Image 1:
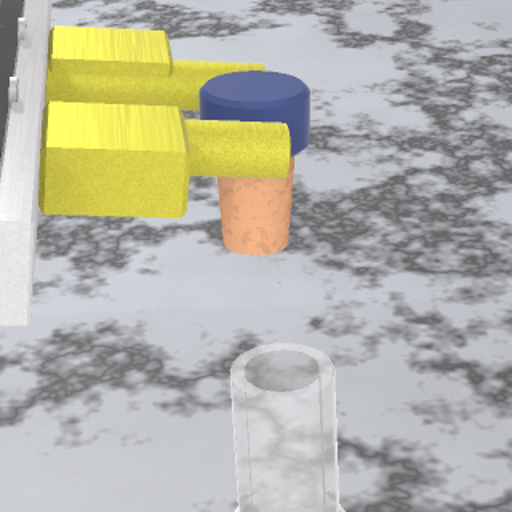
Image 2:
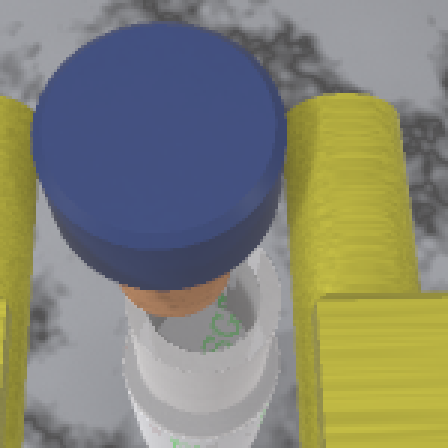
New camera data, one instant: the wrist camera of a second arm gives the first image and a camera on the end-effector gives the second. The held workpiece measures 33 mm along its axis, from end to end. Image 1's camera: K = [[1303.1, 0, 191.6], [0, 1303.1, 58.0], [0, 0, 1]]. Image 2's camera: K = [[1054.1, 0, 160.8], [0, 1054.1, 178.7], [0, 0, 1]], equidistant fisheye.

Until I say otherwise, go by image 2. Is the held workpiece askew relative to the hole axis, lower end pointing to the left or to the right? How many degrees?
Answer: 1° right

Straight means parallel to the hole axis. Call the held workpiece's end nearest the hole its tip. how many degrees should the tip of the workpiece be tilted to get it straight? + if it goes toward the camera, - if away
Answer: -3°

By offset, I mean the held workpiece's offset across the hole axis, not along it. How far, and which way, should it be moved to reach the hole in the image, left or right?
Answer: 3.6 mm right

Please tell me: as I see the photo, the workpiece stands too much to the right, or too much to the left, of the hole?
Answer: Too much to the left

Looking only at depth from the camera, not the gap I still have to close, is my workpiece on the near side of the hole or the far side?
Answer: It's on the near side.
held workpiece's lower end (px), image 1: (255, 241)
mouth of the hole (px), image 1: (282, 370)
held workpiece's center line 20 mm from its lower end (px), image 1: (254, 148)
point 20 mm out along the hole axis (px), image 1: (278, 282)
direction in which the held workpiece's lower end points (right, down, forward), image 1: [0.02, 0.96, 0.29]
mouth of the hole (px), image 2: (203, 297)
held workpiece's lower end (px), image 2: (173, 261)
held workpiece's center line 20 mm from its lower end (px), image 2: (164, 187)
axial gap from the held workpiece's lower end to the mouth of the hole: 27.8 mm
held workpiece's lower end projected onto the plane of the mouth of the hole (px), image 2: (177, 323)
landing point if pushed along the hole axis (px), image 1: (262, 362)

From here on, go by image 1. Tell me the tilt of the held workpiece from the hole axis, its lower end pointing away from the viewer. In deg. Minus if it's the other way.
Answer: -1

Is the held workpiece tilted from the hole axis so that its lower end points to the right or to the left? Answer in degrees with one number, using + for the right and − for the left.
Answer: -2

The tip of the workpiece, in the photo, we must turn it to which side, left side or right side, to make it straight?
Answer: right
